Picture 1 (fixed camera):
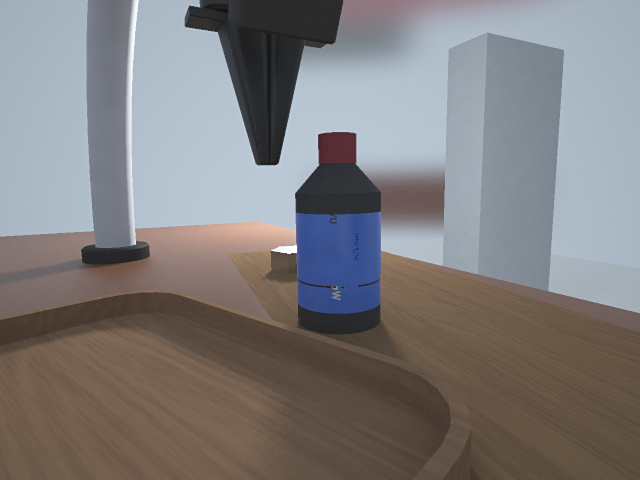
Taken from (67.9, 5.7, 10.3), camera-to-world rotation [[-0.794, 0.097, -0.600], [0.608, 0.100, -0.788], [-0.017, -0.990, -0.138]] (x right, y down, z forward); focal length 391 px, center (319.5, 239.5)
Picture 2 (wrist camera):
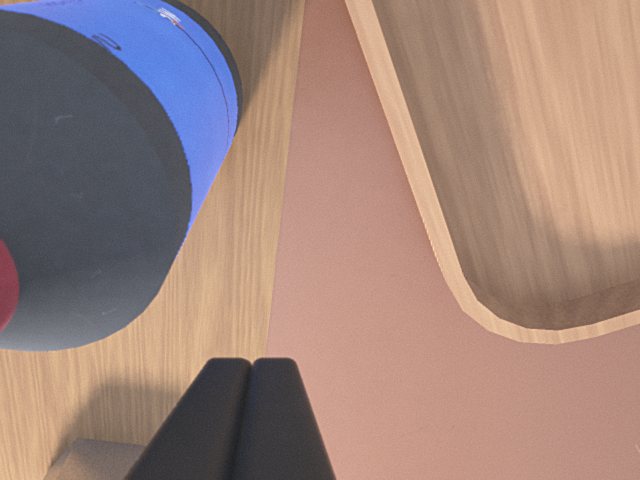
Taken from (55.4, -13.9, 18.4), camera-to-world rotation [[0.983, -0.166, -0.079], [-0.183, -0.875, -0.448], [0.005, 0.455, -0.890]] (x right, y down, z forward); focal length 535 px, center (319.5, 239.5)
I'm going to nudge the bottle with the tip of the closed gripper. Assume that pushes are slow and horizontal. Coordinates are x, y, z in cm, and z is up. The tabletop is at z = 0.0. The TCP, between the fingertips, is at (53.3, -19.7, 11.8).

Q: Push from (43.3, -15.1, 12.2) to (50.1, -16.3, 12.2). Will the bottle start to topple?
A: Yes
